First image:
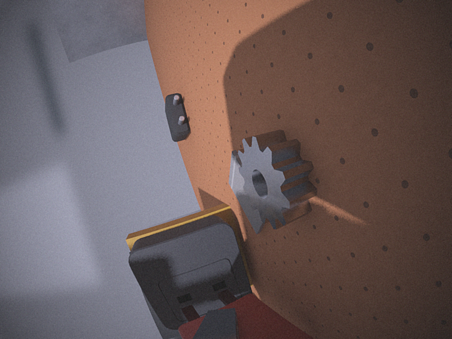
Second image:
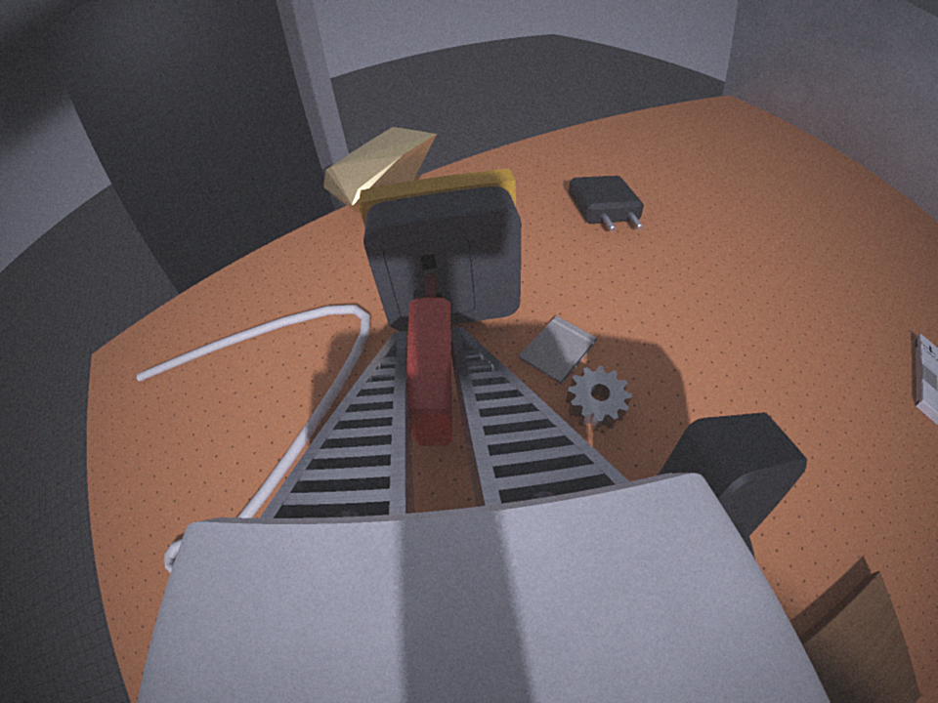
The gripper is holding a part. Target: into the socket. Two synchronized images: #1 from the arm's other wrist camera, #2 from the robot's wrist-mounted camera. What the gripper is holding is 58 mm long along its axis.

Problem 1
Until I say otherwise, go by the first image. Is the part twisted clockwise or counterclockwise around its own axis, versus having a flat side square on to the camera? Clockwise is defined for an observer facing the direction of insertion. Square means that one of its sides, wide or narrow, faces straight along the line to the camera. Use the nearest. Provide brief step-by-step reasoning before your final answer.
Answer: Across its tip, its midline runs from (181, 310) to (227, 290)
Square to the camera, that would run from (184, 314) to (225, 286)
So it's rolled about 15° clockwise
Answer: clockwise
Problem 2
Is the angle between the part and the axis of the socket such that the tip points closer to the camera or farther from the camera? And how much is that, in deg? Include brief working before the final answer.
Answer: Tip at (205, 300)
10 mm back along its center line: (213, 311)
If it were straight, that would be at (209, 311)
The difference has a component of 1.3 px farther from the camera
At about 1.36 px/mm, that's 1.3 / 1.36 = 1.0 mm
Its back end leans asin(1.0 / 10) = 6° that way, so its tip points closer to the camera
Answer: 6° closer
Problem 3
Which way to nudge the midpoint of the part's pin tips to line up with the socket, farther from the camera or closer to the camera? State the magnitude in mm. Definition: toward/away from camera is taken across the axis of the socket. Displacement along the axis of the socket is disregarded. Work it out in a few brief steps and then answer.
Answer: The first image: tip at (205, 300), socket at (202, 292)
The second image: tip at (432, 294), socket at (432, 282)
Let g be the gap along the axis, d the offset away from the first image's camera, and s the offset to the right in the first image
s ≈ -0.2 mm
In the first image it looks 4.9 mm out along the axis: 0.59 g + 0.81 d = 4.9
In the second image it looks -0.5 mm across the axis (right is positive): -1.0 d + 0.02 s = -0.5
Solving: g = 7.6 mm, d = 0.5 mm
Answer: 0.5 mm closer
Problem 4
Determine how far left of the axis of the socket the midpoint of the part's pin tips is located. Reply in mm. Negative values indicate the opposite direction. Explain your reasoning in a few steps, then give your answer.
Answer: Tip at (205, 300), socket at (202, 292)
Gap along the axis ≈ 7.7 mm
Pushed straight in, it lands at (202, 293)
Its miss has a component of 0.4 px left
Scale that way ≈ 1.69 px/mm
Offset = 0.4 / 1.69 = 0.2 mm
Answer: 0.2
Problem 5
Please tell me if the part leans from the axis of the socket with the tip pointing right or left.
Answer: left
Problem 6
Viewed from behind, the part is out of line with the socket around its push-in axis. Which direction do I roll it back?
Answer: Counterclockwise
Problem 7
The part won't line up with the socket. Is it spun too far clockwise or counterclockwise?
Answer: It's spun 5° too far clockwise.
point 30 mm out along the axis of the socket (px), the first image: (216, 326)
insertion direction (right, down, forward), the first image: [-0.30, 0.00, 0.95]
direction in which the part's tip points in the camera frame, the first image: [-0.50, -0.04, 0.87]
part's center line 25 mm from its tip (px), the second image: (431, 347)
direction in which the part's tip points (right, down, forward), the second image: [-0.03, -0.89, 0.46]
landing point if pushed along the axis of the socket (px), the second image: (431, 282)
